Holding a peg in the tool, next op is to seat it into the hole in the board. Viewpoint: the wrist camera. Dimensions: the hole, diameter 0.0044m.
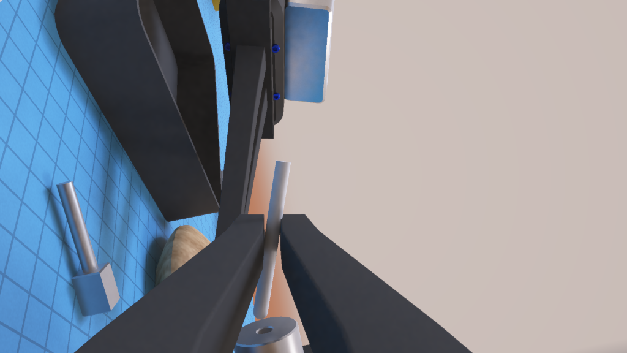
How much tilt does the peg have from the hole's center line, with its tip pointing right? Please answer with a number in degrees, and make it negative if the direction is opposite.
-20
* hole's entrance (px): (264, 329)
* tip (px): (259, 318)
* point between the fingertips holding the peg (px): (272, 230)
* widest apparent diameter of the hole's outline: 16 px
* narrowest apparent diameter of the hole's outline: 6 px
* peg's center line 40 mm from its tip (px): (281, 175)
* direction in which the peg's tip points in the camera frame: [-0.15, 0.99, 0.06]
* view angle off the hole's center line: 69°
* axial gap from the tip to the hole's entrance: 3 mm
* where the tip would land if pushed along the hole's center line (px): (261, 329)
